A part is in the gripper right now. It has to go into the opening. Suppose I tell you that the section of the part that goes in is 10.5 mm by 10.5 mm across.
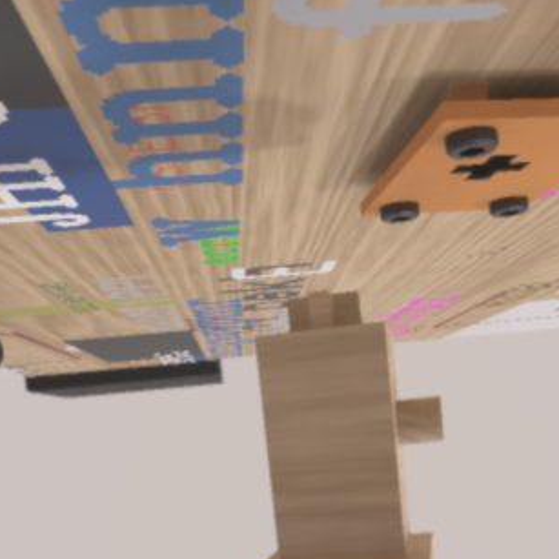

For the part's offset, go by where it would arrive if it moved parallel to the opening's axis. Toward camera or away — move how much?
9 mm away from the camera.

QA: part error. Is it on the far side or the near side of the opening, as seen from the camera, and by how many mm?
Near side, 9 mm

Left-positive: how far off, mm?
26 mm
